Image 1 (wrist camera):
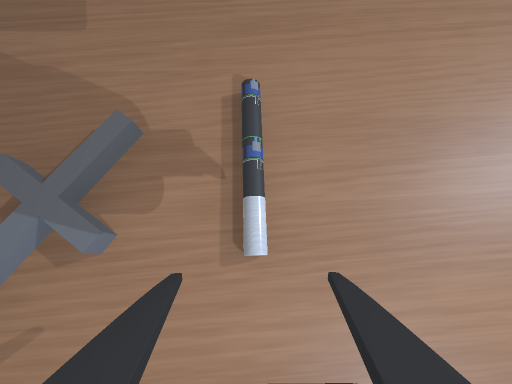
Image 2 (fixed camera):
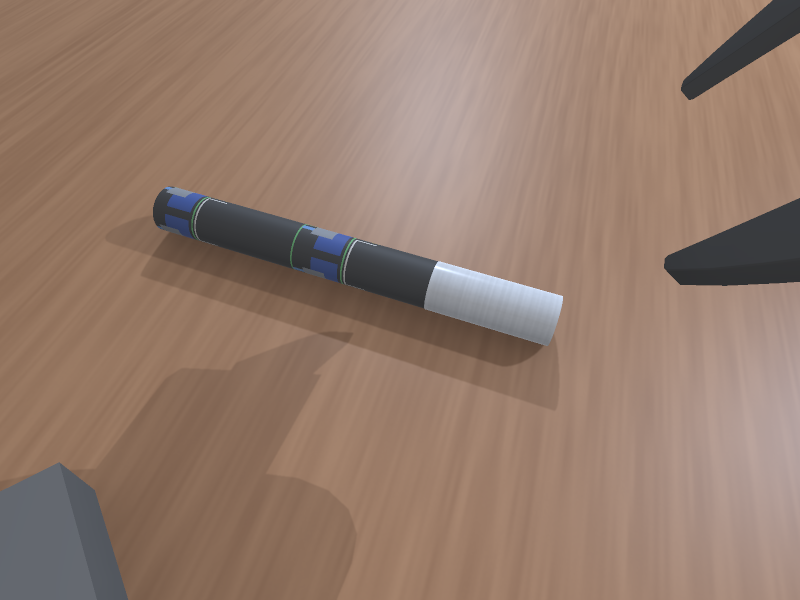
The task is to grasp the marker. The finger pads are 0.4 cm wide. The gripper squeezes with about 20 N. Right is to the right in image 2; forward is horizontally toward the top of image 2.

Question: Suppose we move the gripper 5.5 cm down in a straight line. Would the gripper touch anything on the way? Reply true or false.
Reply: false
